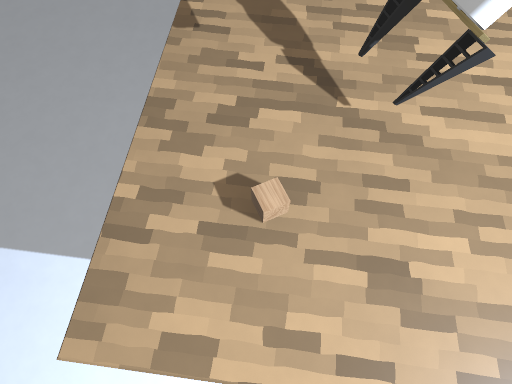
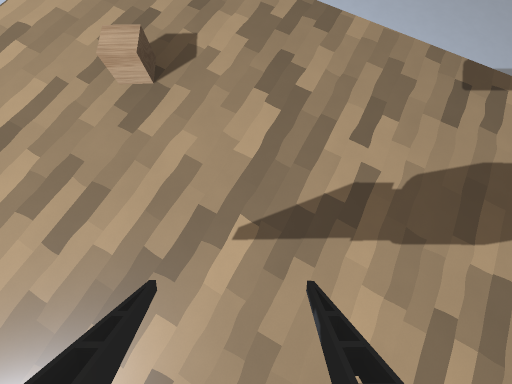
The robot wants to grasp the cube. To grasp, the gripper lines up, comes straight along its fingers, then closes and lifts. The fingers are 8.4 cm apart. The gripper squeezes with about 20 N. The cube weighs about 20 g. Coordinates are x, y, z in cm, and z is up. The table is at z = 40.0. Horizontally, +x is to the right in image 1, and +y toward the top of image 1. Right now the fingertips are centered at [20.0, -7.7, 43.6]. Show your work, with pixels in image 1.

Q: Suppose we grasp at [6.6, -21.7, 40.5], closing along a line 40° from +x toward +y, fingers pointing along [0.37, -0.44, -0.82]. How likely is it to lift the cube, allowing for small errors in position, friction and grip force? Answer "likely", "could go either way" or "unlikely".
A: Open fingertips: [246, 207] and [300, 166]
Their height above the table: 0.5 cm
Way in: clear.
The fingers overlap it by 1.5 cm from their tips.
They meet a corner or a slope.
That's too steep for friction to hold.
Answer: unlikely
